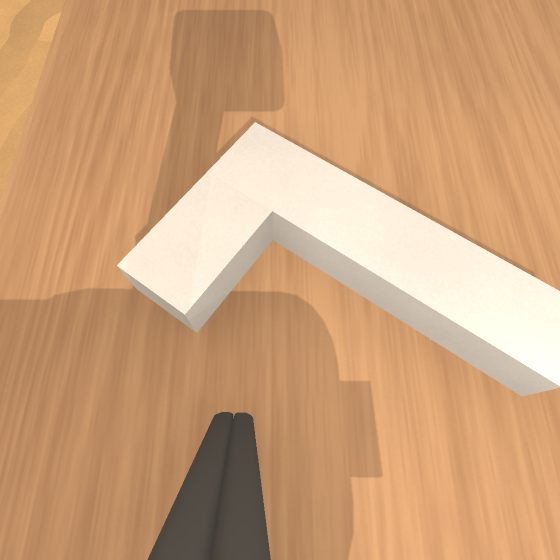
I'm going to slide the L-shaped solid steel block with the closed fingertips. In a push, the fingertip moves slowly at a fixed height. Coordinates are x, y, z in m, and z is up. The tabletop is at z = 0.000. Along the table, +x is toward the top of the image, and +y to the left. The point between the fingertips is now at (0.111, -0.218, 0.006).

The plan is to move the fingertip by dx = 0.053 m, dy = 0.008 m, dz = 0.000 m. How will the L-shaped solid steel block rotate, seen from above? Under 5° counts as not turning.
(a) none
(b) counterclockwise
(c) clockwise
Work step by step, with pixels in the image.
The push goes from (234, 423) to (215, 225).
In the image, it goes mostly up.
The center of mass is at (333, 250).
The push's line passes left of the center of mass.
Pushing up, left of the center of mass, turns it clockwise.
Answer: c
